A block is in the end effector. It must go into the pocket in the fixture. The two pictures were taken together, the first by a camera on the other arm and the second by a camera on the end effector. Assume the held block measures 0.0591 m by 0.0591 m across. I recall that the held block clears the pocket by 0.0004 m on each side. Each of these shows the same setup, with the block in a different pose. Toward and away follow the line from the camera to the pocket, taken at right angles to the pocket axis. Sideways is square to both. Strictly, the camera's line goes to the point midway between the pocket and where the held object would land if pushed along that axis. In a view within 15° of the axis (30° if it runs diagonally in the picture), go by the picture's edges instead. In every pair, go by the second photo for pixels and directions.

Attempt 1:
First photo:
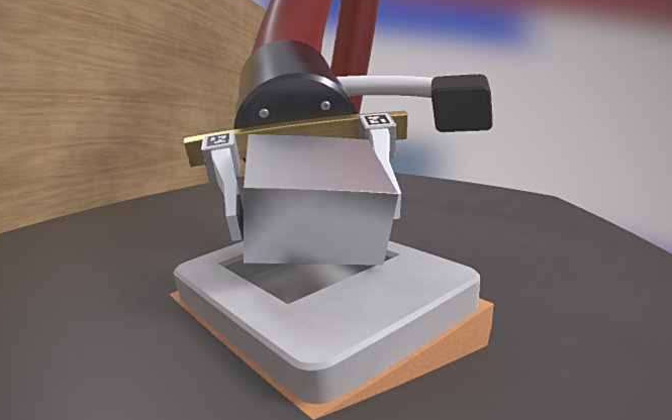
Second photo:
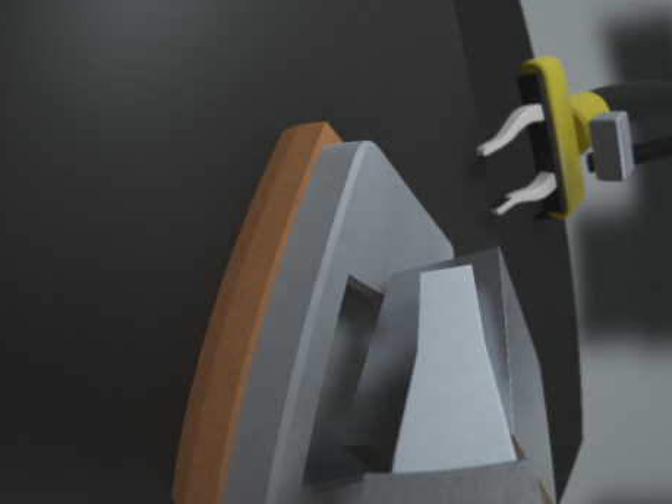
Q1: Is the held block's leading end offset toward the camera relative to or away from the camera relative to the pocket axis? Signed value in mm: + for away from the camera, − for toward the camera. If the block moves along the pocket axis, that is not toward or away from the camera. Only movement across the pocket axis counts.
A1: -4.1
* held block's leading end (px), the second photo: (415,403)
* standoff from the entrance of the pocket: 14.5 mm

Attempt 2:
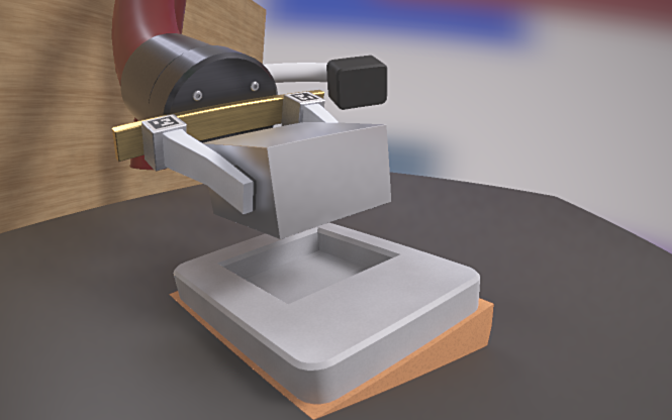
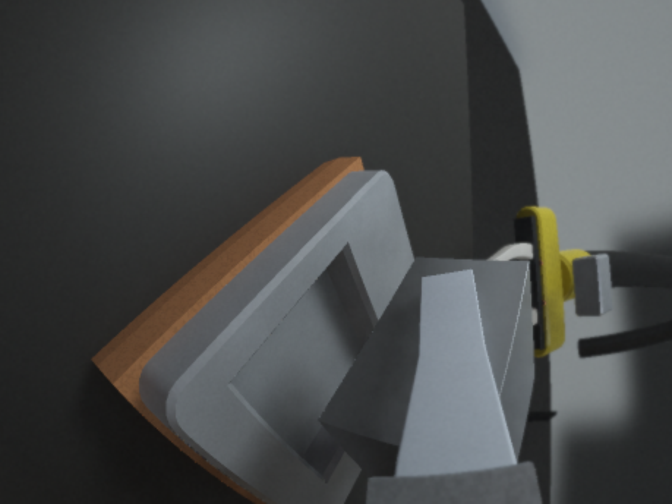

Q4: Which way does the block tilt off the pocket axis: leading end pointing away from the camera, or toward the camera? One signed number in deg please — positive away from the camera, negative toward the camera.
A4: 0

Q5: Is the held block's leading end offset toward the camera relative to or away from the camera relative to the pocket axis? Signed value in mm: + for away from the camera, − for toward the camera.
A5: 0.0
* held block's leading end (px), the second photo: (402,388)
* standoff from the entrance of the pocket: 25.6 mm

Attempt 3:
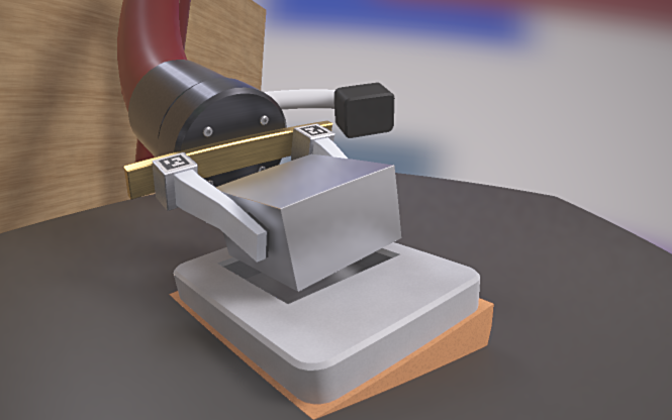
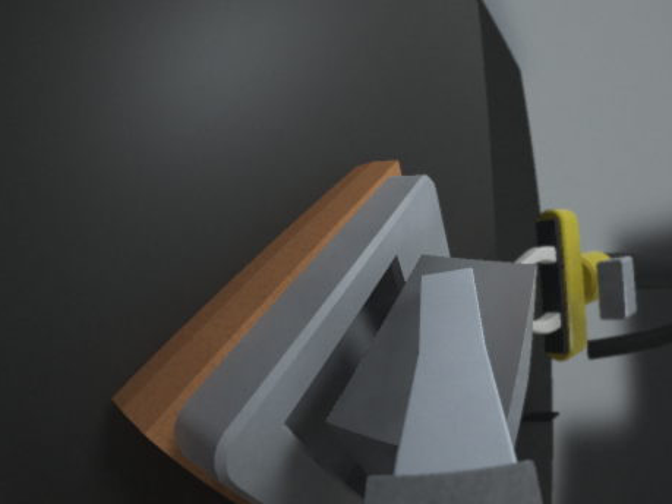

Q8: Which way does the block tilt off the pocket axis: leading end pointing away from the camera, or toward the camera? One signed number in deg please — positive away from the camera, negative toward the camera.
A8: -4
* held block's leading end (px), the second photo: (402,386)
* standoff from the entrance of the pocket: 6.1 mm

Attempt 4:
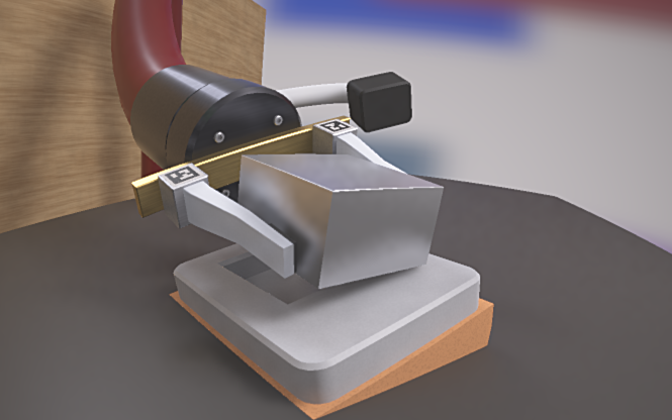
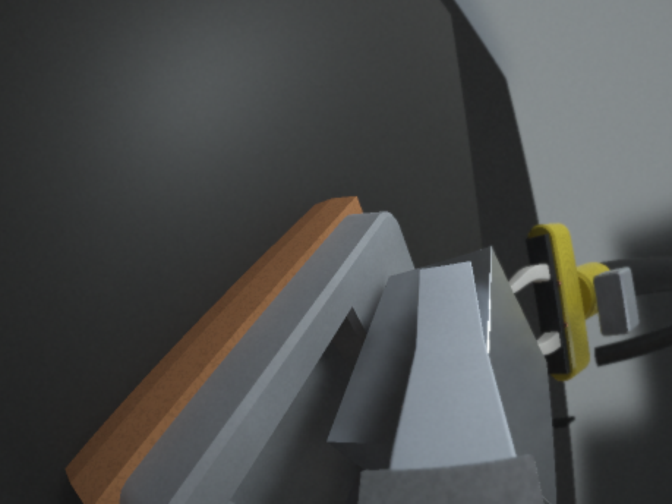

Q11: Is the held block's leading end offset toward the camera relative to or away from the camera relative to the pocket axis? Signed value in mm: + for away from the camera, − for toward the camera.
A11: +10.7
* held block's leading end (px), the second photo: (414,404)
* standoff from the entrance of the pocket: 11.5 mm
